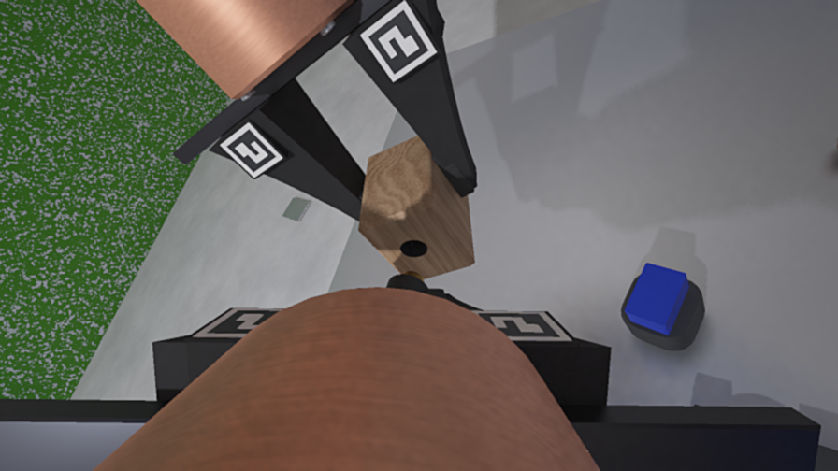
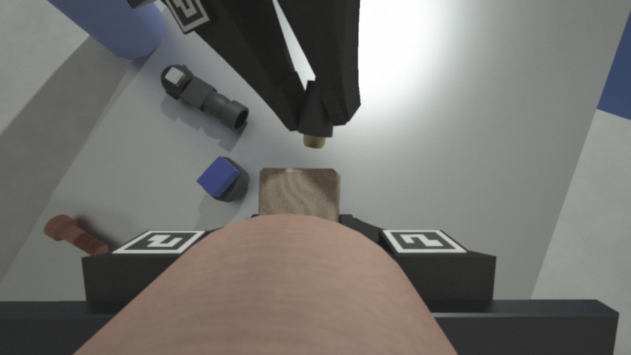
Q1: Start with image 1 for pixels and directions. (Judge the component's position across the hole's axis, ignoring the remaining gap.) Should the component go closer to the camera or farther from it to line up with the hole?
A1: Closer
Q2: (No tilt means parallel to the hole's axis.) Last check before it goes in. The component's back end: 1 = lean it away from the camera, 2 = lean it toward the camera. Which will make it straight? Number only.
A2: 1
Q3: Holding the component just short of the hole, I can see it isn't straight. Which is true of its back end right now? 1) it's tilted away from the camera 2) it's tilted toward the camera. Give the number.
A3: 2
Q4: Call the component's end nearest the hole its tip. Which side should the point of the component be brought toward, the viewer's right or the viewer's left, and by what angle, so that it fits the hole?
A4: The viewer's left, 15°
